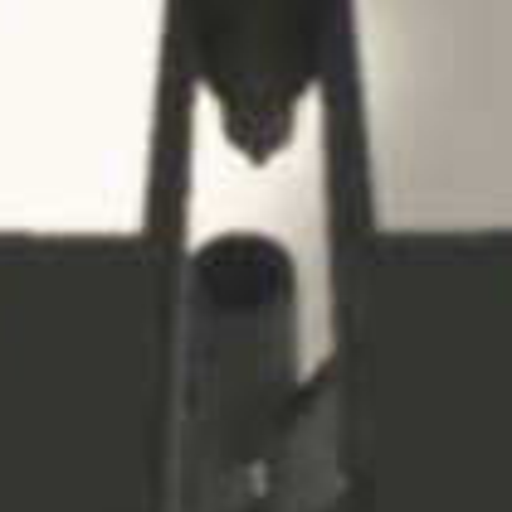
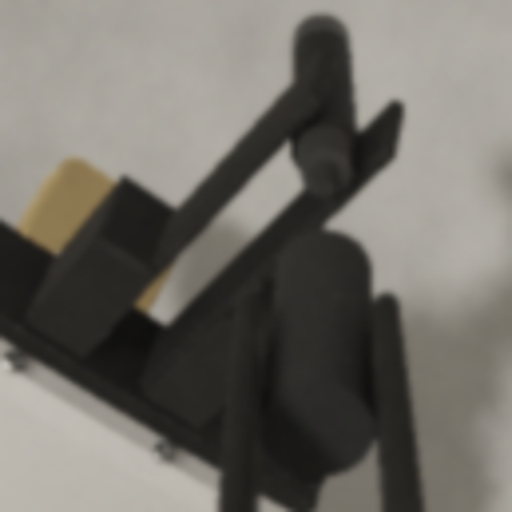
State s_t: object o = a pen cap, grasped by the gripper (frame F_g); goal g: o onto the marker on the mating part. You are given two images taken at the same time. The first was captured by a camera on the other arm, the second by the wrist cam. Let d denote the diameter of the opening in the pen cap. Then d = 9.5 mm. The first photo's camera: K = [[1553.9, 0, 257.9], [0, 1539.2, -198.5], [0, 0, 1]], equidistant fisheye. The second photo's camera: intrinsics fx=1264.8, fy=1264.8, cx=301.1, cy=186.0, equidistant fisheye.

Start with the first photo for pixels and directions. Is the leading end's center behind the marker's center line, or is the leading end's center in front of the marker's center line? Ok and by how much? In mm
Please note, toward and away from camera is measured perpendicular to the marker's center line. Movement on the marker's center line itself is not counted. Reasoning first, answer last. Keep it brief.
The first photo: leading end at (239, 274), marker at (258, 158)
The second photo: leading end at (325, 270), marker at (325, 188)
Let g be the gap along the axis, d the offset away from the first photo's camera, and s the offset to the right in the first photo
s ≈ -2.1 mm
In the first photo it looks 13.1 mm out along the axis: 0.57 g - 0.82 d - 0.01 s = 13.1
In the second photo it looks -0.4 mm across the axis (right is positive): 0.64 d - 0.77 s = -0.4
Solving: g = 18.4 mm, d = -3.2 mm
Answer: 3.2 mm in front
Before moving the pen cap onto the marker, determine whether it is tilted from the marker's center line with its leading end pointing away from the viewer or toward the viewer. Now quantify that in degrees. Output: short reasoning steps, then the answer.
Leading end at (239, 274)
30 mm back along its center line: (248, 397)
If it were straight, that would be at (242, 392)
The difference has a component of 4.9 px toward the viewer
At about 6.89 px/mm, that's 4.9 / 6.89 = 0.7 mm
Its rear end leans asin(0.7 / 30) = 1° that way, so its leading end points away from the viewer
Answer: 1 deg away
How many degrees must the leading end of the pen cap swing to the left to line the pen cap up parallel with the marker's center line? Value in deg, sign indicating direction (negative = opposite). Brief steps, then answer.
Leading end at (239, 274)
30 mm back along its center line: (248, 397)
If it were straight, that would be at (242, 392)
The difference has a component of 6.7 px to the right
At about 7.95 px/mm, that's 6.7 / 7.95 = 0.8 mm
Its rear end leans asin(0.8 / 30) = 2° that way, so its leading end points to the left
Answer: -2
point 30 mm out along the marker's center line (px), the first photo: (258, 301)
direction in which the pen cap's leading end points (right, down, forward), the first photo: [-0.03, -0.76, -0.65]
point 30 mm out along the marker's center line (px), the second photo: (328, 288)
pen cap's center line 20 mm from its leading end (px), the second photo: (321, 349)
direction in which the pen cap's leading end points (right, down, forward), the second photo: [0.04, -0.42, 0.91]
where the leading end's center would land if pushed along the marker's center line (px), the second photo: (323, 212)
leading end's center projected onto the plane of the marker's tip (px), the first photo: (238, 184)
